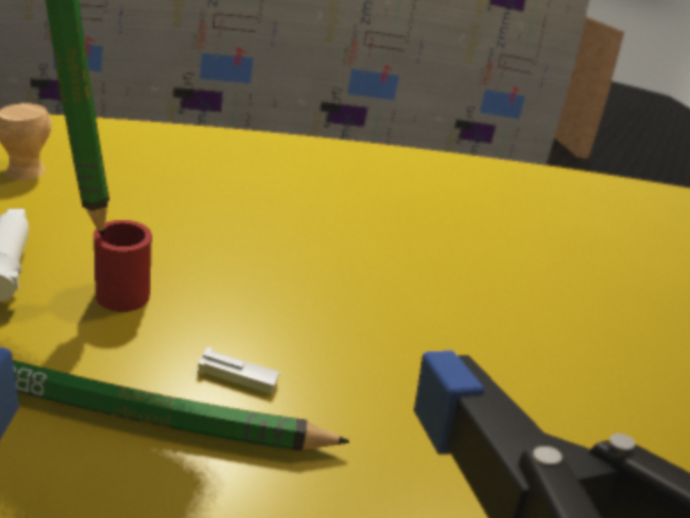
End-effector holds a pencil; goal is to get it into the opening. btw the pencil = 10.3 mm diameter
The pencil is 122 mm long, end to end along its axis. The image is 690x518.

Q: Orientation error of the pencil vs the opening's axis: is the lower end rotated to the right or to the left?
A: Right
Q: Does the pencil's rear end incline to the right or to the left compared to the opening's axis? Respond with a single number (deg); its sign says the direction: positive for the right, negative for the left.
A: -9
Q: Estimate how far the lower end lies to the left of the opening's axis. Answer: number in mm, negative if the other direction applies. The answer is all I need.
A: 7.3
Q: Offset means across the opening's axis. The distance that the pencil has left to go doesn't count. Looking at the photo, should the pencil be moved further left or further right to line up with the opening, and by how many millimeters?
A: Further right, 7.3 mm
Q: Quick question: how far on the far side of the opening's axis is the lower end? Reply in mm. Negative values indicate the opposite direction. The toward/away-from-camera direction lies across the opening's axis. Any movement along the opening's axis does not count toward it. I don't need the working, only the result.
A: -1.6
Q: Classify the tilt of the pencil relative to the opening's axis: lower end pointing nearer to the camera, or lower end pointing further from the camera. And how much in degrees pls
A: Further, 1°
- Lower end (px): [102, 236]
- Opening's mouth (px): [122, 234]
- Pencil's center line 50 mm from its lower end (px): [78, 105]
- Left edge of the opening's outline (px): [99, 234]
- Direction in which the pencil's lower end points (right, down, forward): [0.06, 0.85, 0.52]
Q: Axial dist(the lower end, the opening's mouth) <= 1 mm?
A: Yes
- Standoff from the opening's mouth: 0.2 mm
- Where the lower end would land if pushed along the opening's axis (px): [102, 236]
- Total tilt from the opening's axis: 9°
